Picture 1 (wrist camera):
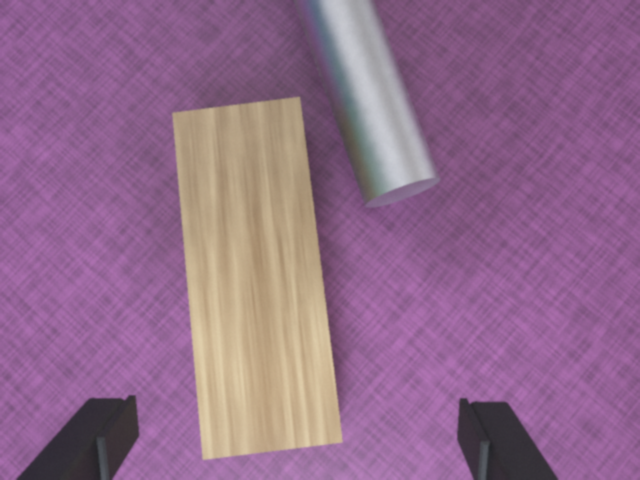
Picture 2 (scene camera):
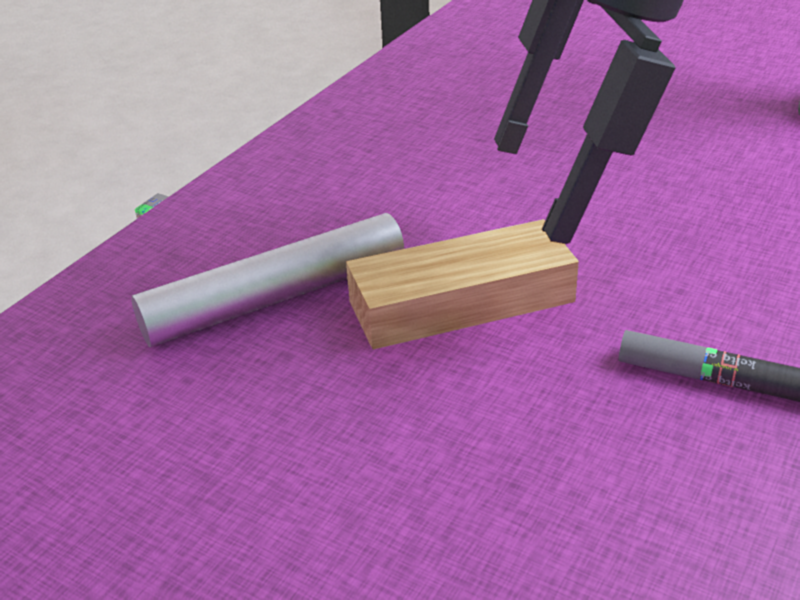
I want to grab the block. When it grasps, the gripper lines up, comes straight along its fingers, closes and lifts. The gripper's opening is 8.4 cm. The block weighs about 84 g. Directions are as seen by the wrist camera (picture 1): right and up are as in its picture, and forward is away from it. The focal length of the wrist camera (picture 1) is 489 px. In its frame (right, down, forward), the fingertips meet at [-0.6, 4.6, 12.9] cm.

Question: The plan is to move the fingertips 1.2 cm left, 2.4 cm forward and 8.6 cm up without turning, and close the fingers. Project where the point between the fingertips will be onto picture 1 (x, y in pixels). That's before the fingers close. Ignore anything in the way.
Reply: [263, 112]

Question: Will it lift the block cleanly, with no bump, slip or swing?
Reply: No

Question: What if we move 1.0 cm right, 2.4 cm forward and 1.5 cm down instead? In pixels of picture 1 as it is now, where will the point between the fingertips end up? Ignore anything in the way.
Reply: [332, 436]
